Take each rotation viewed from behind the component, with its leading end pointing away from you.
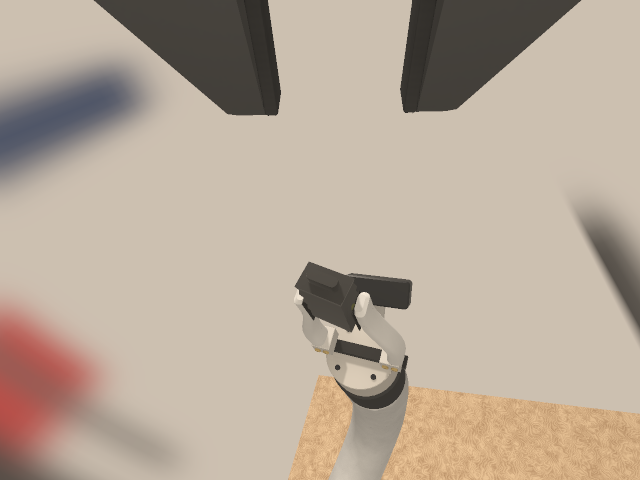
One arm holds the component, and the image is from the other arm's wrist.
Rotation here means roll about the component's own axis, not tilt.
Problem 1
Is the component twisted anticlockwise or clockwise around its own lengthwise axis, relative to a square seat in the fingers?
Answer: Anticlockwise
